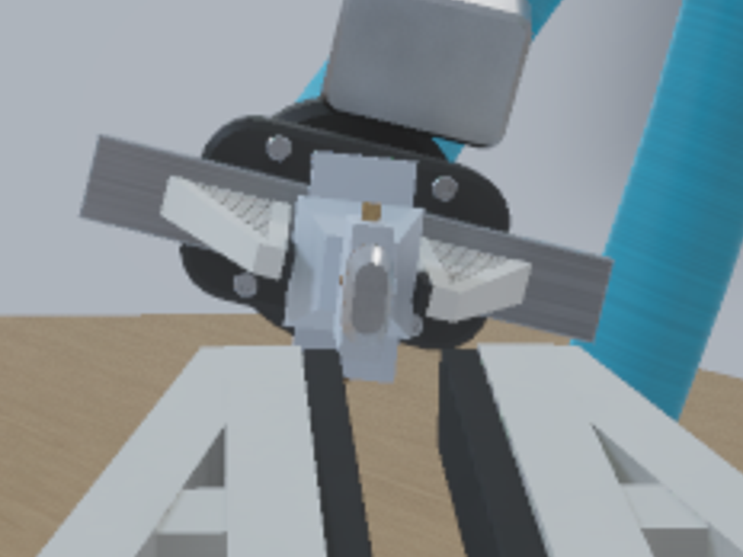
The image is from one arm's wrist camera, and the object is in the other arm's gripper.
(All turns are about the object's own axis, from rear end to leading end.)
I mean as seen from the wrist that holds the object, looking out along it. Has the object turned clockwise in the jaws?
yes
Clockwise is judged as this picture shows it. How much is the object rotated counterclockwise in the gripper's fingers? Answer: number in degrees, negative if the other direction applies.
+8
